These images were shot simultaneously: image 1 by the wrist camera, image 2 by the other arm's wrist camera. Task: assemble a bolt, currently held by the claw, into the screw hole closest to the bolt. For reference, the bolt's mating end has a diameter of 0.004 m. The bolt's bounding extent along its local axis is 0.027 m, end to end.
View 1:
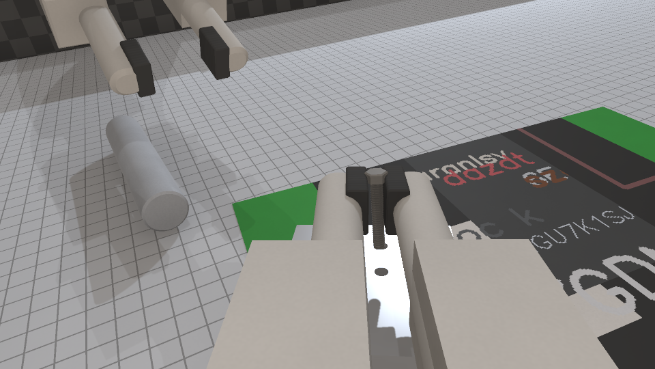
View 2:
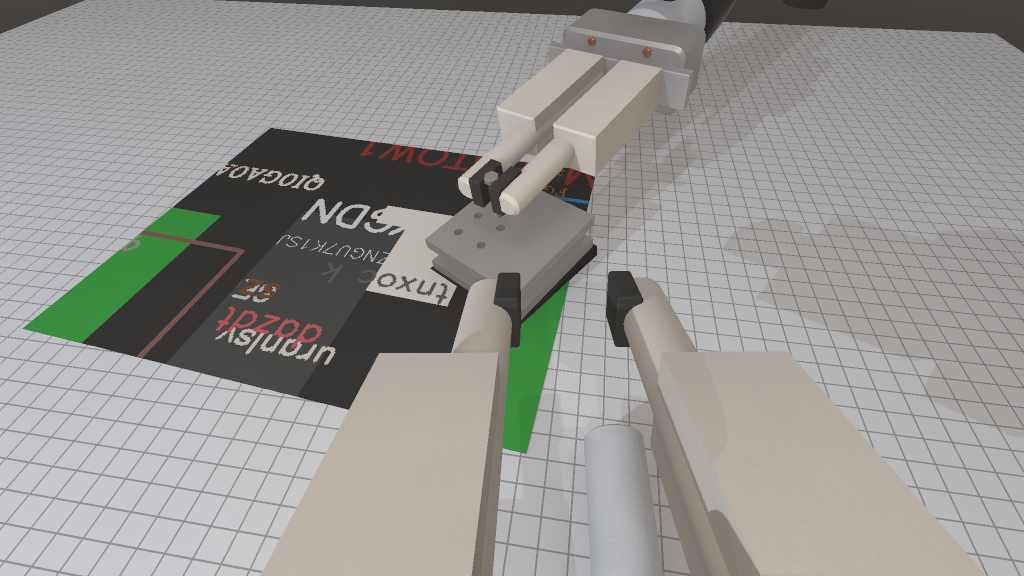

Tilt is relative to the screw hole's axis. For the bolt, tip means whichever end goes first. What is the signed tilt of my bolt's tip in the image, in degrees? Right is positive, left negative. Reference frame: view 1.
1.7°

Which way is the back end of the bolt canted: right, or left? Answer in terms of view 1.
It's canted left.

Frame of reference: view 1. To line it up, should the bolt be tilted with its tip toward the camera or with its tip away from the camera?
Tilt it 4.0° with its tip away from the camera.

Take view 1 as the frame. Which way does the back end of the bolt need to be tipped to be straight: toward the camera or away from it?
The back end needs to be tipped toward the camera.

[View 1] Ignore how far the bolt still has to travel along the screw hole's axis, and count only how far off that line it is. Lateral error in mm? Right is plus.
-0.6 mm
